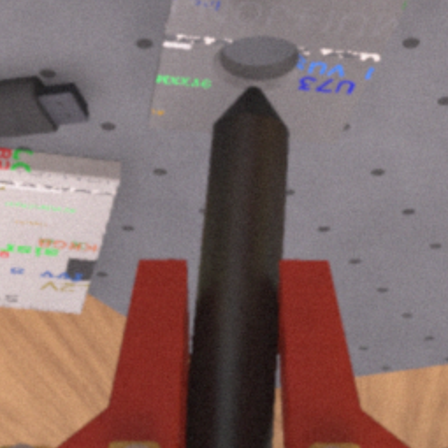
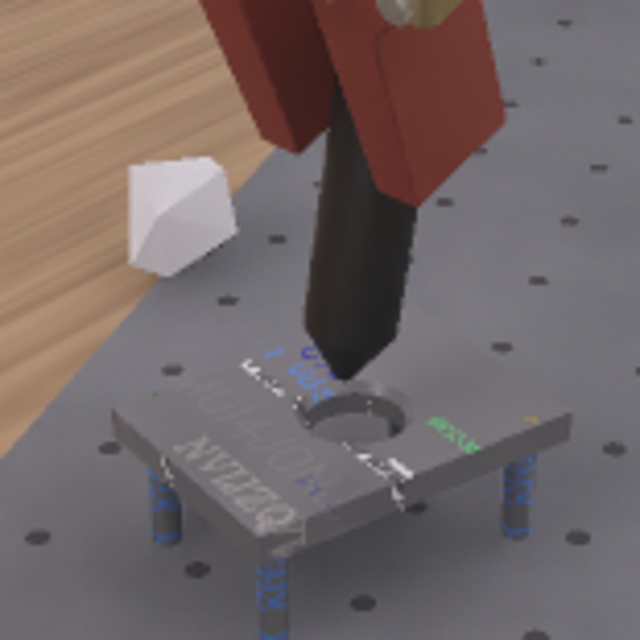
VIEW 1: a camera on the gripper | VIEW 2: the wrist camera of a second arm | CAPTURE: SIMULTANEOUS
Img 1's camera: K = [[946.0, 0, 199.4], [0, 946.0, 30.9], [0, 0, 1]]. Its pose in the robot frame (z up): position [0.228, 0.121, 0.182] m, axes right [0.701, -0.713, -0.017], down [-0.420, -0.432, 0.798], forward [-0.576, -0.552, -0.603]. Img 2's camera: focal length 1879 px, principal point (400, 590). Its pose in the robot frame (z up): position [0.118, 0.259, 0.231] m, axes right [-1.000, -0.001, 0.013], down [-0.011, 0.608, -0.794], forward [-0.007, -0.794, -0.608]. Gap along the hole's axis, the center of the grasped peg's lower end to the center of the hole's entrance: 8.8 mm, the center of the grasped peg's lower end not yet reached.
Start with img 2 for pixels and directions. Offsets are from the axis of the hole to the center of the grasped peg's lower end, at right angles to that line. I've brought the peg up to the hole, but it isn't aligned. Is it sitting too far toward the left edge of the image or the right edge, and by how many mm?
The left edge, 2.0 mm
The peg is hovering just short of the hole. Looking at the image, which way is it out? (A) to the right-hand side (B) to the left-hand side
B
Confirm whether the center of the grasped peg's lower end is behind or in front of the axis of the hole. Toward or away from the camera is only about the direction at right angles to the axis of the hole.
In front
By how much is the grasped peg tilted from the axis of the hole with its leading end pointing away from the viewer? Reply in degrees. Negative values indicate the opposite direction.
-1
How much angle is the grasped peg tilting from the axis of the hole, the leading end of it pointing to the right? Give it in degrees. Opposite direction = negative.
-8
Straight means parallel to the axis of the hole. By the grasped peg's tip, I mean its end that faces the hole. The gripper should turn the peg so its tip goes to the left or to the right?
So the tip goes to the right.
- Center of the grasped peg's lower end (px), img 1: (254, 89)
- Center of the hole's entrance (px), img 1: (259, 64)
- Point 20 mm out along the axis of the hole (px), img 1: (261, 150)
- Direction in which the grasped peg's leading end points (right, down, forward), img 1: [0.10, -0.85, 0.51]
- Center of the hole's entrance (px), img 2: (355, 411)
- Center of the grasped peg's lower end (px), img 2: (342, 376)
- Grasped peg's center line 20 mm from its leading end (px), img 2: (360, 260)
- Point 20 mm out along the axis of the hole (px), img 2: (355, 300)
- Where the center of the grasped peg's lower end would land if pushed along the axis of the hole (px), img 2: (343, 424)
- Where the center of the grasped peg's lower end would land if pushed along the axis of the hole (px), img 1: (253, 52)
